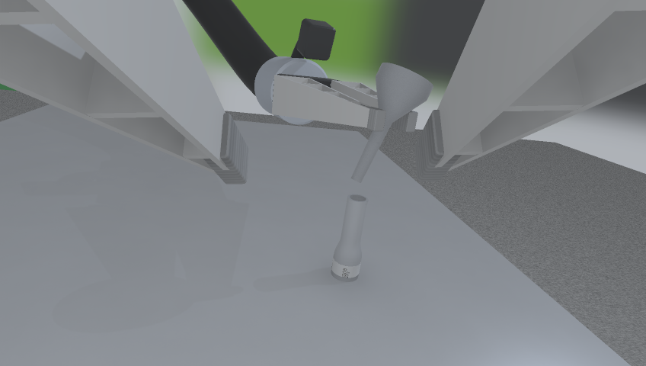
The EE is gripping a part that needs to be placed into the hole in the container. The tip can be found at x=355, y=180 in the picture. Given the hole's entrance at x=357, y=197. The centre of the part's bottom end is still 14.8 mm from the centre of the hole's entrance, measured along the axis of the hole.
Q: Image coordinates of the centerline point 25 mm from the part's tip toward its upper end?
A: x=371, y=149
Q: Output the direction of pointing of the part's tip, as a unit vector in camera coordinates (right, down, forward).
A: [-0.43, 0.89, 0.14]
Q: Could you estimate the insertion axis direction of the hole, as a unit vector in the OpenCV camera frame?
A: [-0.13, 0.93, 0.34]
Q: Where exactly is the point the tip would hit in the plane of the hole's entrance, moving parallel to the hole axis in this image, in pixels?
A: x=352, y=198
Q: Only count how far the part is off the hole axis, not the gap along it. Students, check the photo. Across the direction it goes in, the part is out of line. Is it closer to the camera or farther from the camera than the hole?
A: Closer
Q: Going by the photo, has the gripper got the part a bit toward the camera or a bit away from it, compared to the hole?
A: A bit toward the camera, 3.9 mm.
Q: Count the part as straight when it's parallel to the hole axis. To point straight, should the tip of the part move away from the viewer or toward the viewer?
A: away
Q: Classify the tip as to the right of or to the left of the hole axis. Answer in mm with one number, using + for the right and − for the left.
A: -3.7
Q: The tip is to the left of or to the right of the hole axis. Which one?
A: left
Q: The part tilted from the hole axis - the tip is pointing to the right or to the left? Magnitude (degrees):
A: 16° left
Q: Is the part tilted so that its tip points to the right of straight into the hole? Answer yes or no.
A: no
